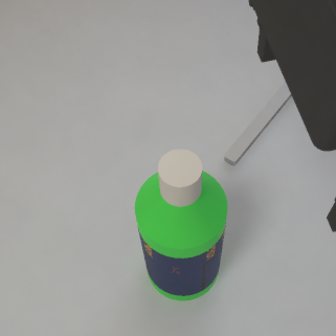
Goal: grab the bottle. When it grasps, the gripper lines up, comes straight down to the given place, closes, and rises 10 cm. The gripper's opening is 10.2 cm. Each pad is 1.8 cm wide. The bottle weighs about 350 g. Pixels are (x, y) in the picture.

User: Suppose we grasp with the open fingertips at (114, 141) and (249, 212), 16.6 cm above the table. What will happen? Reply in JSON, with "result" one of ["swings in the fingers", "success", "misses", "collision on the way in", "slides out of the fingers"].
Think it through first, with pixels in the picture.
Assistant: Way in: clear.
The fingers overlap it by 1.0 cm from their tips.
Width at the pads: 2.7 cm
Once gripped, the pads press on it head-on.
Weight: about 350 g
Center of mass: (182, 234), 0.1 cm horizontally from the middle of where it's gripped
The pads can hold that.
Answer: {"result": "success"}
